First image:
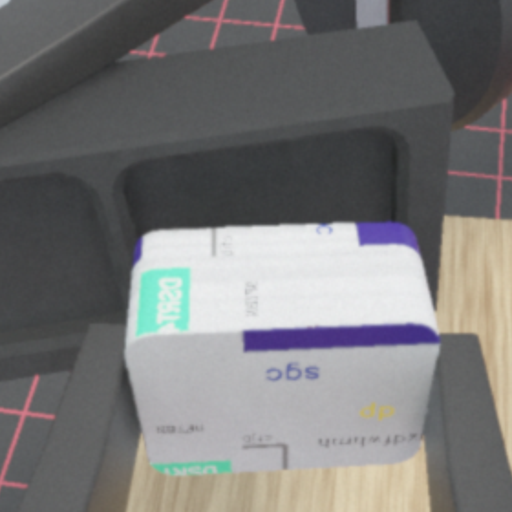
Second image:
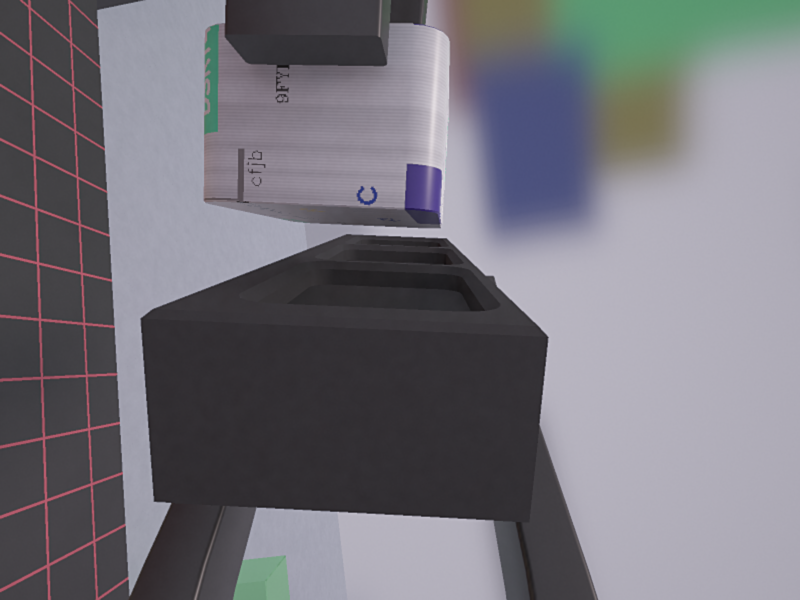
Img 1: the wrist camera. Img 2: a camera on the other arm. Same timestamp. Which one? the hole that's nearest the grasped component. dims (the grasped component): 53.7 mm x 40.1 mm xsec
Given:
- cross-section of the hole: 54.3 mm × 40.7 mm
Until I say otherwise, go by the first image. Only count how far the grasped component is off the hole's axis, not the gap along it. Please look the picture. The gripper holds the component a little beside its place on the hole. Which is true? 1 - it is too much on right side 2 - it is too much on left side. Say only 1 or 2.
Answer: 2
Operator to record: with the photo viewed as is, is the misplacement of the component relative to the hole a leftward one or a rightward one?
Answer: Leftward
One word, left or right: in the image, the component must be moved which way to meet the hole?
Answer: right
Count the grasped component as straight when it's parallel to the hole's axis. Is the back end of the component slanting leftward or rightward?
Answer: It slants leftward.
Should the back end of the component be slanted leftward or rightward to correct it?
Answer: It should be slanted rightward.
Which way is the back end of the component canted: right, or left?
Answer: It's canted left.
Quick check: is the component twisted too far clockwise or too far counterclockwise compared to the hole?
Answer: clockwise
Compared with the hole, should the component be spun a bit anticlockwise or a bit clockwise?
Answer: anticlockwise
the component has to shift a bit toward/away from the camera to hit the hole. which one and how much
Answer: toward, 7.3 mm
